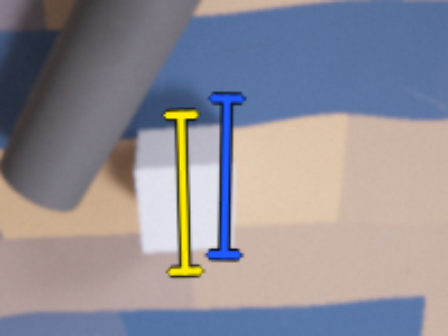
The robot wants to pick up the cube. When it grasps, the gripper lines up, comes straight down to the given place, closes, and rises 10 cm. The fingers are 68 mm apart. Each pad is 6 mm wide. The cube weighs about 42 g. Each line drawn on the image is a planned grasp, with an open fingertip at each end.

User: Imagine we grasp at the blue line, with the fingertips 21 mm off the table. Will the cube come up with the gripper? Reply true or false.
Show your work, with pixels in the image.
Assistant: Open fingertips: (227, 98) and (224, 254)
Way in: clear.
The fingers overlap it by 15 mm from their tips.
Width at the pads: 35 mm
Once gripped, the pads press on it head-on.
Weight: about 42 g
Center of mass: (185, 188), 17 mm horizontally from the middle of where it's gripped
The pads can hold that.
Answer: true
